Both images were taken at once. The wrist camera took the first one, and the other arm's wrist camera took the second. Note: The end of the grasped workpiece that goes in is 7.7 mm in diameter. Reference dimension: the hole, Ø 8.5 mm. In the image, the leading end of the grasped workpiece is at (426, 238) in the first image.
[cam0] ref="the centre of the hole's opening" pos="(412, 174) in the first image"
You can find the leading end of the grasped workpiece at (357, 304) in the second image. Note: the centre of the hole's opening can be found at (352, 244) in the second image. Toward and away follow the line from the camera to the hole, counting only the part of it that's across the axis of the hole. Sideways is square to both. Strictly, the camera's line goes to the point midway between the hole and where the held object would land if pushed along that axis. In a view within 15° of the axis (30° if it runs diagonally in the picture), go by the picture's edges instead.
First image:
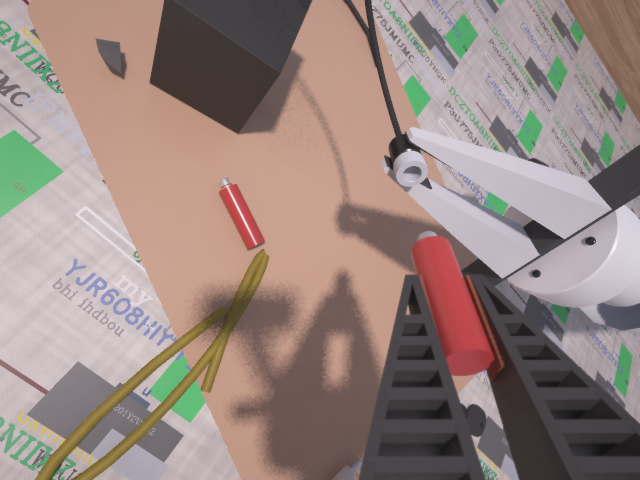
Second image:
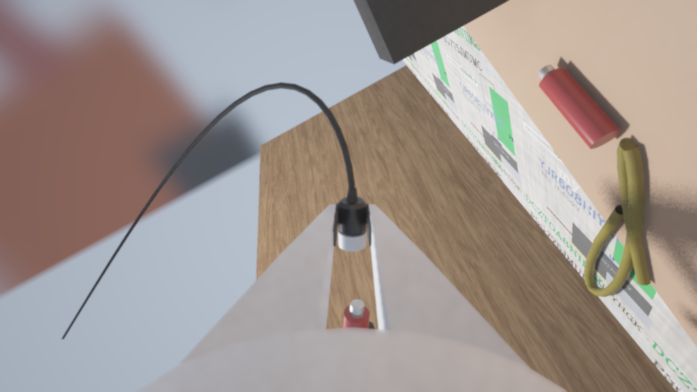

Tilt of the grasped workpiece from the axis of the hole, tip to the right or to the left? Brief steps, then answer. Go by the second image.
Tip at (357, 304)
10 mm back along its center line: (356, 317)
If it were straight, that would be at (357, 318)
The difference has a component of 0.9 px to the left
At about 1.78 px/mm, that's 0.9 / 1.78 = 0.5 mm
Its back end leans asin(0.5 / 10) = 3° that way, so its tip points to the right
Answer: right
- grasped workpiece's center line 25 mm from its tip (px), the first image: (442, 288)
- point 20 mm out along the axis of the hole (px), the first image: (422, 203)
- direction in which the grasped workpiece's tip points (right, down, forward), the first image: [0.00, -0.67, 0.74]
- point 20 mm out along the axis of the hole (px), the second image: (352, 277)
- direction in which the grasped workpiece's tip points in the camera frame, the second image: [0.04, -0.90, -0.43]
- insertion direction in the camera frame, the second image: [-0.01, -0.93, -0.37]
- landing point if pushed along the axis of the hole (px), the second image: (357, 244)
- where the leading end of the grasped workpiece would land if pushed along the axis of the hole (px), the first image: (407, 178)
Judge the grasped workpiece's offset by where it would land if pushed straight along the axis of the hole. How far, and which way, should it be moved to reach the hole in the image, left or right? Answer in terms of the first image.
2.4 mm right
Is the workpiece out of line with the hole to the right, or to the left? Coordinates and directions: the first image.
left
